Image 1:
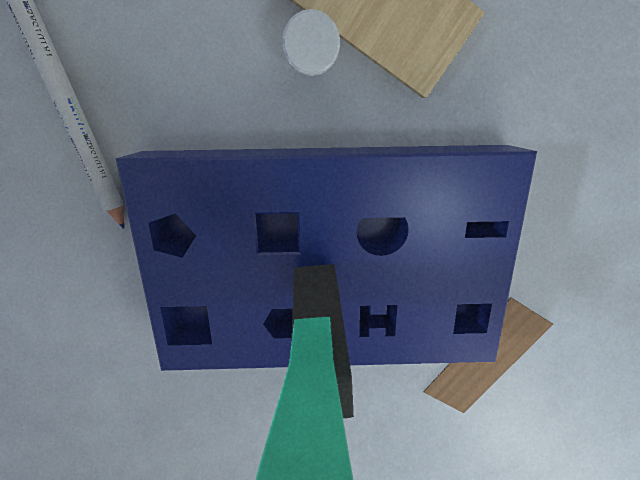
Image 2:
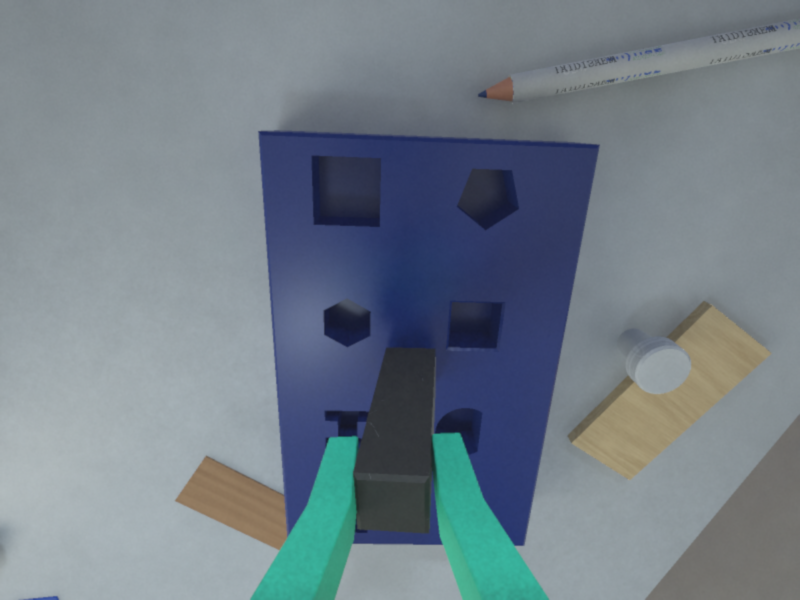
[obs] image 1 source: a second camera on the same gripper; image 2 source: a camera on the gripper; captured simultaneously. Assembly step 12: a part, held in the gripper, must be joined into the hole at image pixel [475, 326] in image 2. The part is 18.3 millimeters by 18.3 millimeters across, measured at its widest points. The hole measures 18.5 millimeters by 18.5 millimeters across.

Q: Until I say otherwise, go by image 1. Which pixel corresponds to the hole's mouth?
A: (277, 234)
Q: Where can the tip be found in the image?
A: (315, 281)
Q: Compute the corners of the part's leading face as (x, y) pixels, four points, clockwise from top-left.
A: (296, 268), (332, 264), (334, 293), (300, 296)
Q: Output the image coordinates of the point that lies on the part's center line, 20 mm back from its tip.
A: (317, 308)
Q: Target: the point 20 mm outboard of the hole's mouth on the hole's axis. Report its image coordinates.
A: (273, 251)
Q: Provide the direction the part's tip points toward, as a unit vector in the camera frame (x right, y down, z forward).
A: [-0.04, -0.46, 0.89]
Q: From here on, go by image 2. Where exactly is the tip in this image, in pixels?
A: (411, 368)
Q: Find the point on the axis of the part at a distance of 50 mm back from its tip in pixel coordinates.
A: (398, 461)
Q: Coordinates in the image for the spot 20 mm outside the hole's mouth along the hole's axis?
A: (485, 352)
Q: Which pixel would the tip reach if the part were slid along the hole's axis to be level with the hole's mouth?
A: (411, 365)
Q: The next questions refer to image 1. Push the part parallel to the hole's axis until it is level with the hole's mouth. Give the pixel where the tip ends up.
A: (315, 279)
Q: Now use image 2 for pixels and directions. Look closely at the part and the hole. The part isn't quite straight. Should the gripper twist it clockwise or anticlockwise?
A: clockwise
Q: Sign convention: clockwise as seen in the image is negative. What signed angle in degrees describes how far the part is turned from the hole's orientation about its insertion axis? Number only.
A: 4
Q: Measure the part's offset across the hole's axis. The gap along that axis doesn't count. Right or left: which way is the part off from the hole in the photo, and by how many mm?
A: Left, 27 mm
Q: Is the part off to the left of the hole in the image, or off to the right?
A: It's off to the left.
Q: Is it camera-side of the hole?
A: No.
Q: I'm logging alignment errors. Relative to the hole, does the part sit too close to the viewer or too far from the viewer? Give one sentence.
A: It sits too far from the viewer.
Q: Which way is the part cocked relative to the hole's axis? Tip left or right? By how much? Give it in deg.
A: right, 7°
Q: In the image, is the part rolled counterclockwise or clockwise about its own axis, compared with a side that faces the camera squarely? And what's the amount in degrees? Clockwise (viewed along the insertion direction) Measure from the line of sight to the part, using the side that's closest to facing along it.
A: counterclockwise, 8°
